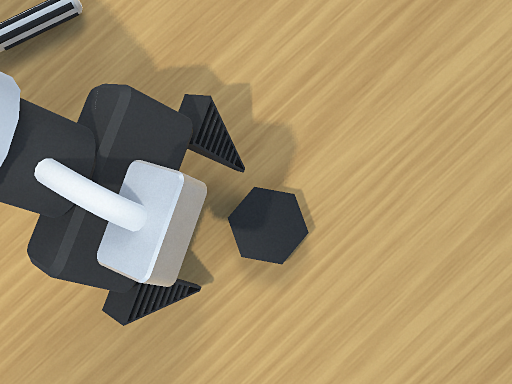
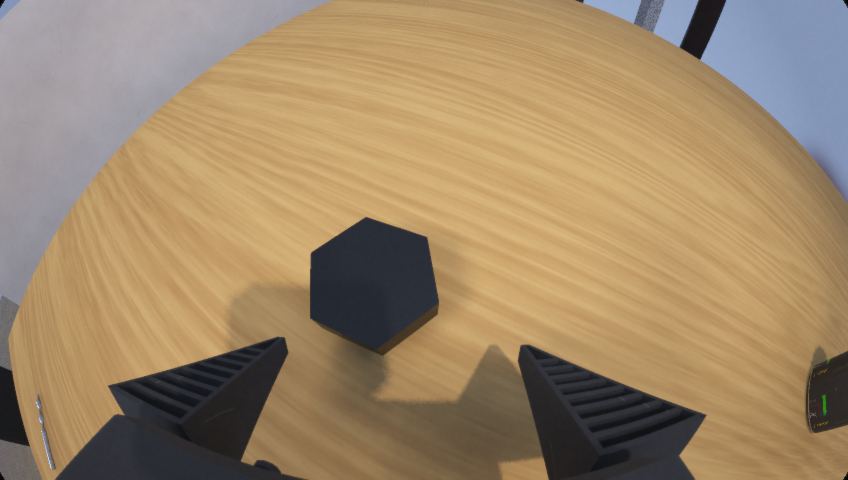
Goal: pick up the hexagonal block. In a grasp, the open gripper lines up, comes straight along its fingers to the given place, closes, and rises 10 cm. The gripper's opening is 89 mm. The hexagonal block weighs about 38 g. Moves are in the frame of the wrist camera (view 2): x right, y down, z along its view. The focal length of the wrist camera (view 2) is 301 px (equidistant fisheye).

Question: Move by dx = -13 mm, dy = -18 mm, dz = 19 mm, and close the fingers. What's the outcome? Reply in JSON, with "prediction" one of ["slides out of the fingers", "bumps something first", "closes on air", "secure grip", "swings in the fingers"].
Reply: {"prediction": "secure grip"}

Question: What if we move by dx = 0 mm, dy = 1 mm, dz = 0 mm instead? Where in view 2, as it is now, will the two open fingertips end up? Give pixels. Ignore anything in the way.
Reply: (287, 348) and (518, 356)
